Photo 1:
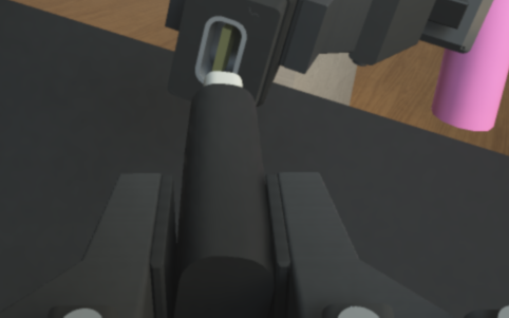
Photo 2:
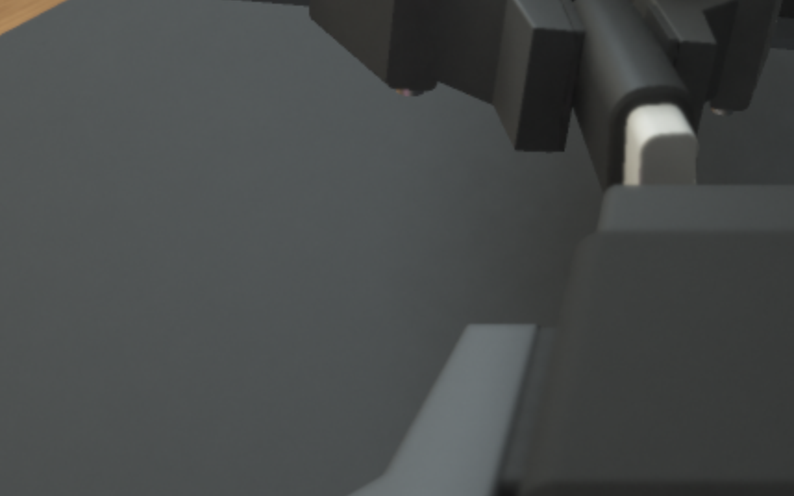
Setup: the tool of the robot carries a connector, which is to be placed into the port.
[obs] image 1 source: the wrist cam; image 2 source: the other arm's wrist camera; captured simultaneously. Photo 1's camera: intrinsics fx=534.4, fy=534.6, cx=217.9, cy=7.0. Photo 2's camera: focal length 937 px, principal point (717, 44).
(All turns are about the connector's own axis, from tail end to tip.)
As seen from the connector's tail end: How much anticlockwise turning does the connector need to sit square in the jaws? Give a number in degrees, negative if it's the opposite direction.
8
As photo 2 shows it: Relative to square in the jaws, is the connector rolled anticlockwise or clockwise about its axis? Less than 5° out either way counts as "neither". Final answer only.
anticlockwise
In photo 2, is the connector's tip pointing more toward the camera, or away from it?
toward
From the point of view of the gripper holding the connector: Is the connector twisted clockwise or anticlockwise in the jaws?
clockwise
